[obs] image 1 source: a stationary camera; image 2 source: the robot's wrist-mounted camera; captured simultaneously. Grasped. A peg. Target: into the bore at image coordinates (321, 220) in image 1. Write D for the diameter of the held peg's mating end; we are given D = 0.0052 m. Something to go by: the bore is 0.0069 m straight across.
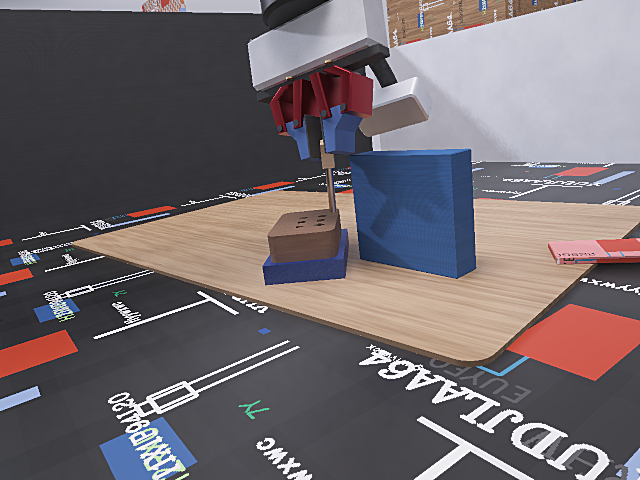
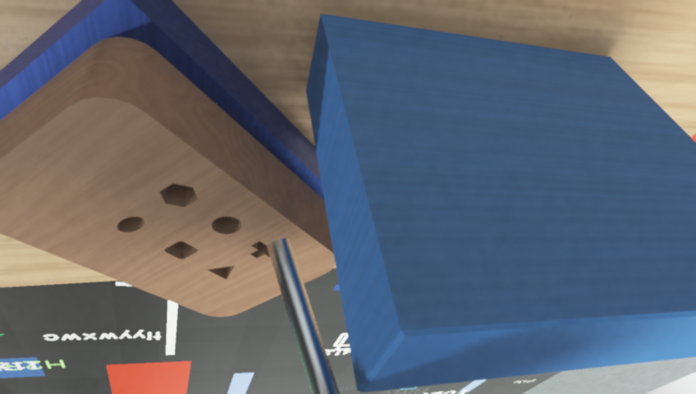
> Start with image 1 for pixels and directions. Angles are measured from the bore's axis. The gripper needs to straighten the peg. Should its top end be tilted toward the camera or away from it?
away
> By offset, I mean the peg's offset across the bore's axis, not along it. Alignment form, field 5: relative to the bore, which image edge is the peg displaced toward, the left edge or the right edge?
Right edge
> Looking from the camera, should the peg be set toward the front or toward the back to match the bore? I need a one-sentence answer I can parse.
It should be set toward the back.
